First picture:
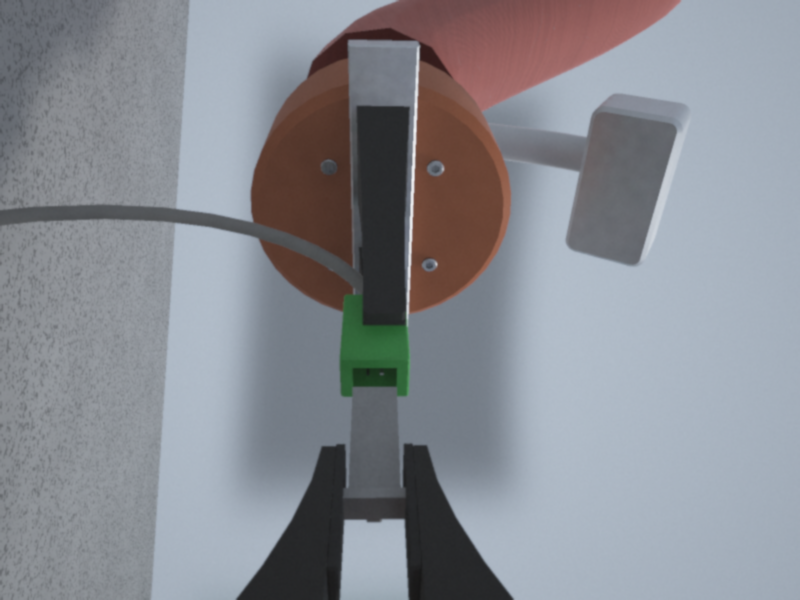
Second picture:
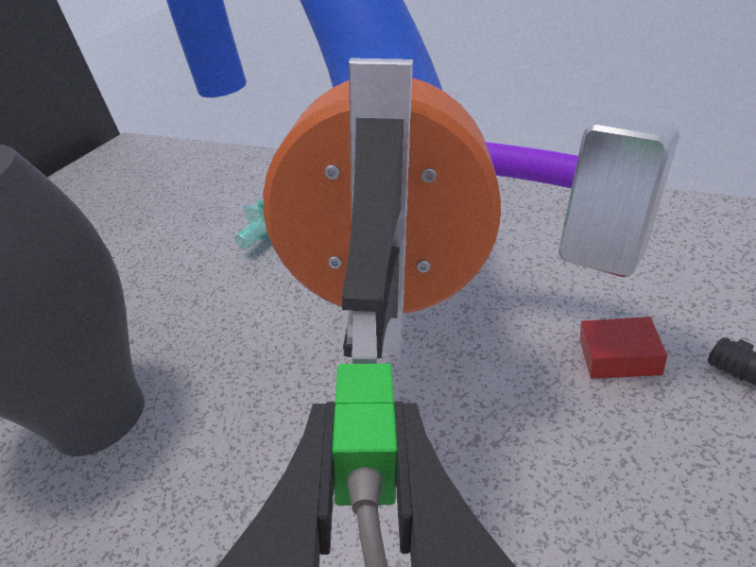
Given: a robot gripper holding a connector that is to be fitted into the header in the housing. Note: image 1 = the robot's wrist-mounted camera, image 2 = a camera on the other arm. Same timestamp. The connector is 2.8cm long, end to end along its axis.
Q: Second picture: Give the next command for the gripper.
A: It's lined up and straight, so push it straight in.
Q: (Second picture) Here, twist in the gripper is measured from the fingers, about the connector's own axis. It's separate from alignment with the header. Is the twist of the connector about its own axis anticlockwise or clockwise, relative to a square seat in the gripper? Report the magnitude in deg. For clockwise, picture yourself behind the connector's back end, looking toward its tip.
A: 0°
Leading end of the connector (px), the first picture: [374, 395]
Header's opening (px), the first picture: [374, 378]
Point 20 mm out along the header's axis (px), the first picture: [374, 451]
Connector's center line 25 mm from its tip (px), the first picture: [374, 496]
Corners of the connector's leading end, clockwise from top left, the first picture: [352, 386], [396, 385], [396, 405], [353, 405]
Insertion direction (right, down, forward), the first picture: [-0.03, -0.57, 0.82]
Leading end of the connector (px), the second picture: [364, 373]
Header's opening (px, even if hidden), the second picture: [364, 389]
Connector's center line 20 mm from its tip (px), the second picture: [364, 322]
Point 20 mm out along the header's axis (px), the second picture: [364, 334]
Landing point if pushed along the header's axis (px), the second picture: [364, 389]
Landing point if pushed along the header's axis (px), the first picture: [374, 378]
